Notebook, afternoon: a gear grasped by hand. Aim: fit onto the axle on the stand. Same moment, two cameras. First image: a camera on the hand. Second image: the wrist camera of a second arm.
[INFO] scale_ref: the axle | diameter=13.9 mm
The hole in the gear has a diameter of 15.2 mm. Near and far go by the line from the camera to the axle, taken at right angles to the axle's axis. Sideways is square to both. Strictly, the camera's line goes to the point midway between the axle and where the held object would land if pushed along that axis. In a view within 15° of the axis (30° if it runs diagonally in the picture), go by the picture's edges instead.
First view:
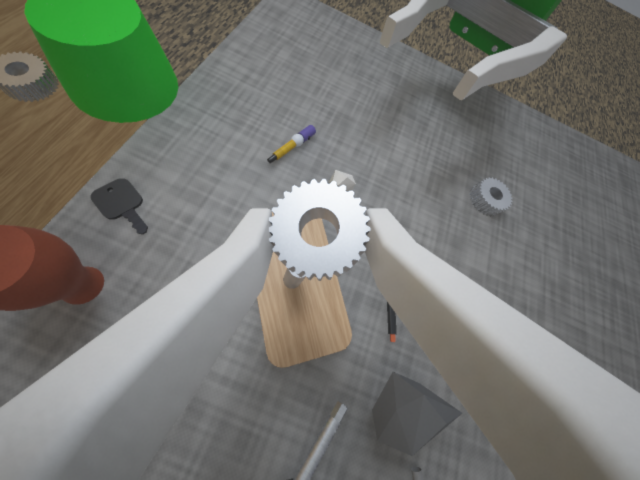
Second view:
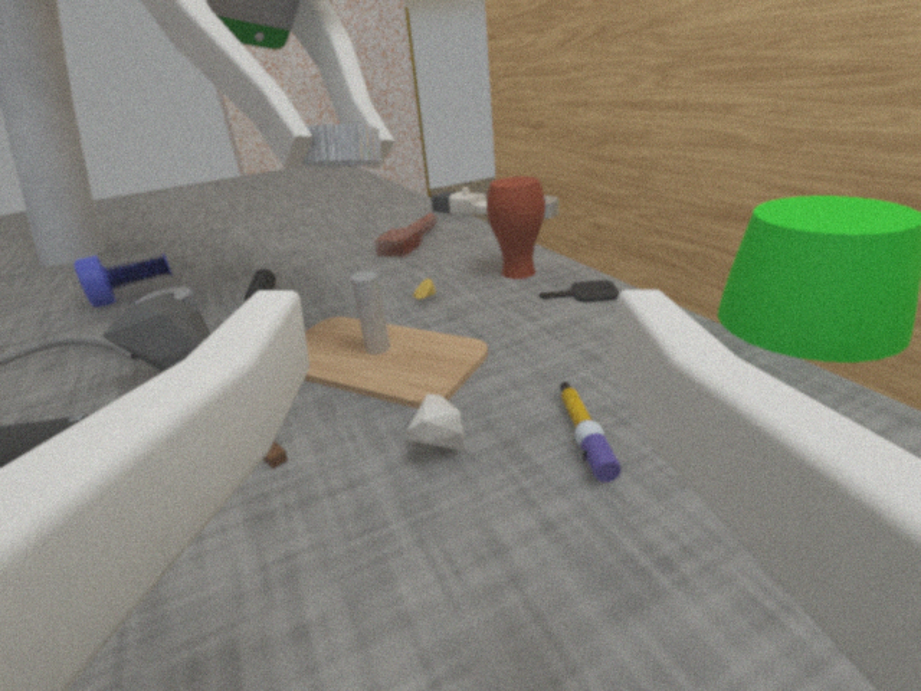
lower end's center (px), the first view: x=319, y=235
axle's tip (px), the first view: x=299, y=266
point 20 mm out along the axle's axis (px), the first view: x=304, y=257
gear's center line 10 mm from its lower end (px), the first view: x=319, y=229
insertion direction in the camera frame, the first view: [-0.20, 0.35, 0.91]
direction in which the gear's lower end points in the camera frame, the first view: [0.01, 0.24, 0.97]
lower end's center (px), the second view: x=341, y=163
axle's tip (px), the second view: x=364, y=276
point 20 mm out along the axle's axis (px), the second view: x=357, y=238
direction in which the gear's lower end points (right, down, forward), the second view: [0.04, 0.97, 0.25]
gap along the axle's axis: 56 mm
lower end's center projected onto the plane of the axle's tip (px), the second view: x=362, y=276
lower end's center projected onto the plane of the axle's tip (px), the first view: x=300, y=267
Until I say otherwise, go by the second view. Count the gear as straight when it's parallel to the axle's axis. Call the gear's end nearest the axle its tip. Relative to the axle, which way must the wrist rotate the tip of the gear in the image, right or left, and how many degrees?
Right, 6 degrees
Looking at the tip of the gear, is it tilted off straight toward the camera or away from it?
Toward
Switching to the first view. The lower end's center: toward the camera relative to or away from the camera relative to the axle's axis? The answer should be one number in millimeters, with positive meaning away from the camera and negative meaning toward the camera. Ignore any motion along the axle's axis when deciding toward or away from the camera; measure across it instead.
0
